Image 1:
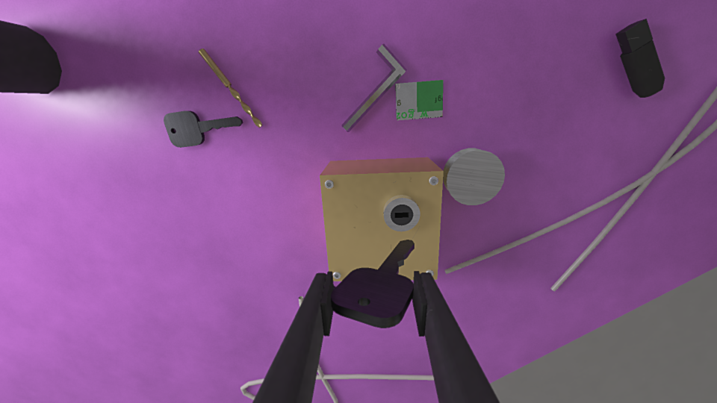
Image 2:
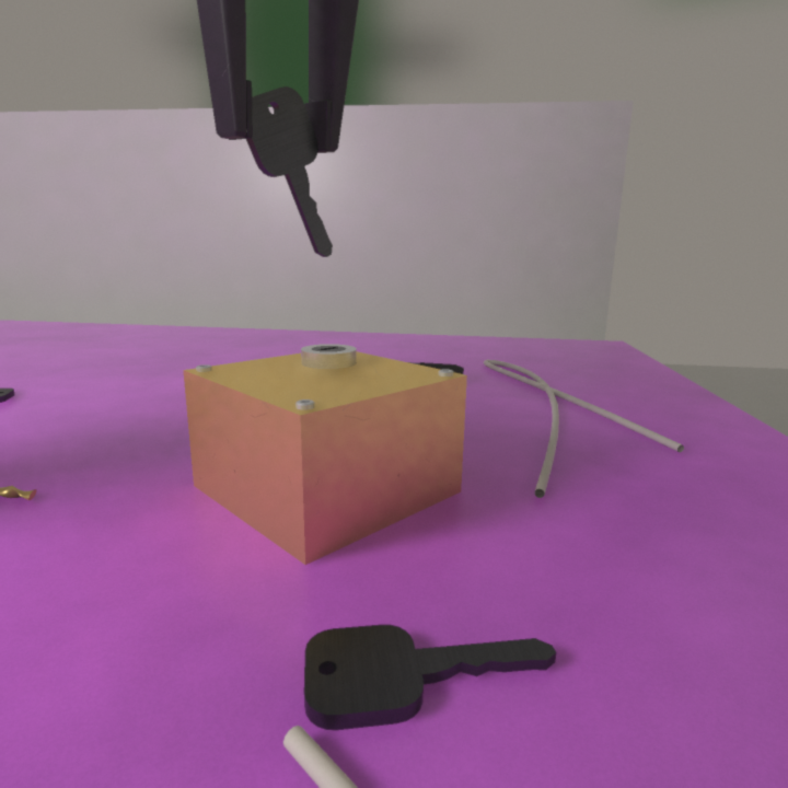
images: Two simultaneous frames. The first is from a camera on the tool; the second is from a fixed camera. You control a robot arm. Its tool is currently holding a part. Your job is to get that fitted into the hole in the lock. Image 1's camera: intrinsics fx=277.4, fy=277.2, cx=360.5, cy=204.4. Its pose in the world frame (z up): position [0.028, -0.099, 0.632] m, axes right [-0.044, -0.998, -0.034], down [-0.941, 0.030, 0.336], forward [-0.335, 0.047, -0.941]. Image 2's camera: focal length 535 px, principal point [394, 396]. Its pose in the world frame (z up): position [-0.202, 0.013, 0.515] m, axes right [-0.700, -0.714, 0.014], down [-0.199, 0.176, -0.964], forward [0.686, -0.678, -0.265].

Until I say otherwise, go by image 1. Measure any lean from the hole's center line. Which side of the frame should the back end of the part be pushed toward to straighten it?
Right
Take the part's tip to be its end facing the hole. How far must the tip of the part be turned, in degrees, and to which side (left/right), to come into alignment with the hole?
22 degrees, left
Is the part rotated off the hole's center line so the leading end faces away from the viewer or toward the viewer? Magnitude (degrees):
away, 9 degrees
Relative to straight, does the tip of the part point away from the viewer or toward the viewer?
away
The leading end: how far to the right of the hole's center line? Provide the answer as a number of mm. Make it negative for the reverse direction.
0
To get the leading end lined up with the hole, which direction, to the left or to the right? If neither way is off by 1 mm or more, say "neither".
neither
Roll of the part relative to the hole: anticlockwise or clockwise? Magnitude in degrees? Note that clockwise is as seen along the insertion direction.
clockwise, 1 degree
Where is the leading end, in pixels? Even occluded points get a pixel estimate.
[409, 242]
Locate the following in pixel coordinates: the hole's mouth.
[401, 215]
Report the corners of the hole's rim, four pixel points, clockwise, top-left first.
[394, 212], [408, 212], [408, 217], [394, 217]
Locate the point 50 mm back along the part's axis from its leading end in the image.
[365, 304]
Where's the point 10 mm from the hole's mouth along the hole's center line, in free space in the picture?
[403, 221]
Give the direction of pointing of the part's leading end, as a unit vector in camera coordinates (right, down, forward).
[0.44, -0.29, 0.85]
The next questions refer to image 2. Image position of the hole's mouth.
[328, 348]
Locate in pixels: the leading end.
[327, 255]
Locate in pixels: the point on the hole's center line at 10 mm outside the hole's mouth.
[328, 323]
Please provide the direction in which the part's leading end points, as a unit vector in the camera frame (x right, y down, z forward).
[0.30, 0.82, 0.49]
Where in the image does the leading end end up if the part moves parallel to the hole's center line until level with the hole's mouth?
[329, 348]
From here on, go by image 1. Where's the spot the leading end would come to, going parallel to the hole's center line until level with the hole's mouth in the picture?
[402, 215]
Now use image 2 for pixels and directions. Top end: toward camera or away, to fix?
away
